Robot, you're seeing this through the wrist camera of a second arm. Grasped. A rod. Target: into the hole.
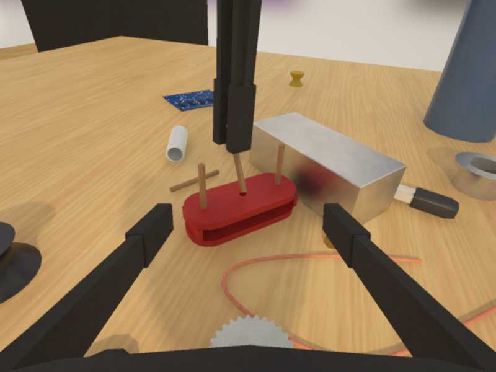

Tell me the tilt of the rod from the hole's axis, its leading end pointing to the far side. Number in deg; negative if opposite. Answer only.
-16
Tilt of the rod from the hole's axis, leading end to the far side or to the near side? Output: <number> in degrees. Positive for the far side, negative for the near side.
-16
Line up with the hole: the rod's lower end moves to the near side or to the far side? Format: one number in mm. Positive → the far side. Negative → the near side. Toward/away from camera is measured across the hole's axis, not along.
+2.5
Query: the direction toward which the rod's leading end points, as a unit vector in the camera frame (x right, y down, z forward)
[0.19, 0.93, 0.31]
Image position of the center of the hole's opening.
(242, 193)
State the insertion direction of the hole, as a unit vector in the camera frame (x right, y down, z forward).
[-0.05, 0.82, 0.57]
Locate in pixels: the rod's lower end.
(243, 191)
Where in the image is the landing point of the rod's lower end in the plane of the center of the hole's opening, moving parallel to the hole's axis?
(243, 196)
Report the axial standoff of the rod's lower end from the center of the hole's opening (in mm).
4.0
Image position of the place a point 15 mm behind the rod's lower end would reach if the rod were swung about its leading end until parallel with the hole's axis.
(244, 172)
